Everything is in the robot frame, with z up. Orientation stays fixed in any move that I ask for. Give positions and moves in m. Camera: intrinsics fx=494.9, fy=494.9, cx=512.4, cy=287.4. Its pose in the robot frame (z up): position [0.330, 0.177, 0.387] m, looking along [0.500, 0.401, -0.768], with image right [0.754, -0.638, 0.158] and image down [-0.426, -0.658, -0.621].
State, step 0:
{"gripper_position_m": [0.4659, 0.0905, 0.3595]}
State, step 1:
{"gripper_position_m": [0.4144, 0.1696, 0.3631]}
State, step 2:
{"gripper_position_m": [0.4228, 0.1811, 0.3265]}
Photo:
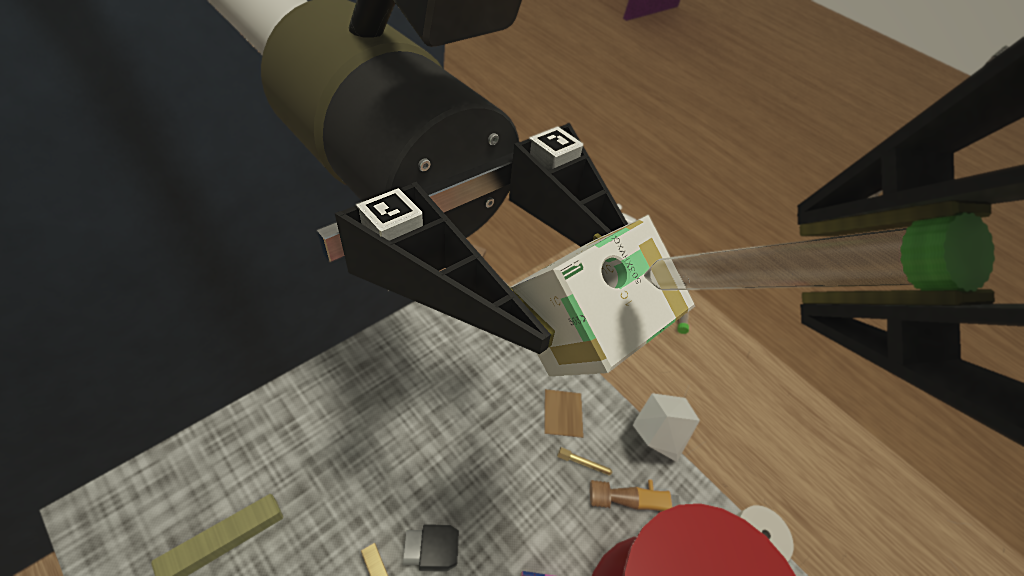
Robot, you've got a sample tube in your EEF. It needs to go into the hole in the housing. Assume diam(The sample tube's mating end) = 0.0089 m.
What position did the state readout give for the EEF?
[0.4228, 0.1811, 0.3265]
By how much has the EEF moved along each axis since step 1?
[0.0084, 0.0115, -0.0366]
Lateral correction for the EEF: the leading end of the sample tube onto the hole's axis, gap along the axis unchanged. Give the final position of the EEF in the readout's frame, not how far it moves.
[0.4229, 0.1844, 0.3285]
